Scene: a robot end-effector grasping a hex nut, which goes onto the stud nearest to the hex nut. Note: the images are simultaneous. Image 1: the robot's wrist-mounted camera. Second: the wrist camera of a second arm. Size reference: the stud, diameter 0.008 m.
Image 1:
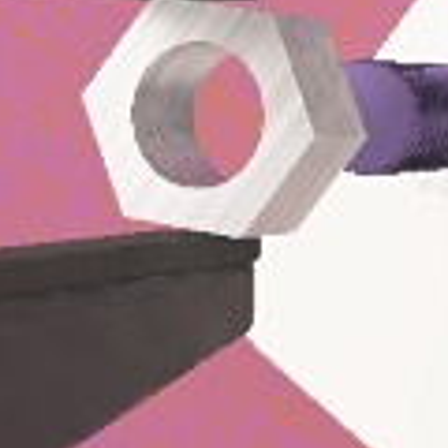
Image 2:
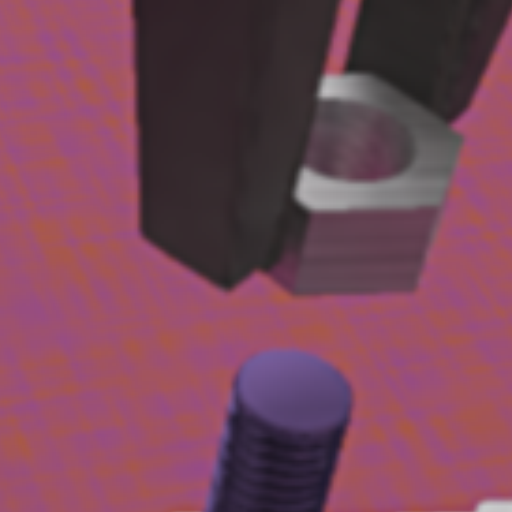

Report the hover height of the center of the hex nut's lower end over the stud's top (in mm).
13.1 mm
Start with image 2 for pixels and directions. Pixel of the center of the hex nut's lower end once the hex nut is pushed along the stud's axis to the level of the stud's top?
(285, 381)
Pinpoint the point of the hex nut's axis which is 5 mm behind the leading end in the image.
(339, 163)
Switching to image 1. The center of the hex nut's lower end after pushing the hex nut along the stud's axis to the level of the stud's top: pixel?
(351, 116)
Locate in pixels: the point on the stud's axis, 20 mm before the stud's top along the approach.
(211, 118)
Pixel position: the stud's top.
(362, 117)
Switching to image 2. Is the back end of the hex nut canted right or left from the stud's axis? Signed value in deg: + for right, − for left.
-1
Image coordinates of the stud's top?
(294, 388)
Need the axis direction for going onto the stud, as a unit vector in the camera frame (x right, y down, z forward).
[-0.06, 0.77, 0.64]
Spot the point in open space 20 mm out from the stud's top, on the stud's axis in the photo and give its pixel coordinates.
(355, 146)
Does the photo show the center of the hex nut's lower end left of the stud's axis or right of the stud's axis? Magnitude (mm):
left, 0.6 mm
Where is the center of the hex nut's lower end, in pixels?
(323, 228)
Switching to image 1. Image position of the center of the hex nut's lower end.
(257, 117)
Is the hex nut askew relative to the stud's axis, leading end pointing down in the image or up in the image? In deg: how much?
down, 1°
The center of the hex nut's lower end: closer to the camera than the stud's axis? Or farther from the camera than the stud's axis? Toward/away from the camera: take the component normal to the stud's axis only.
farther
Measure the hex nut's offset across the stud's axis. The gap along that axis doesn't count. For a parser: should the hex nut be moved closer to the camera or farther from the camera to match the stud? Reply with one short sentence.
It should be moved closer to the camera.
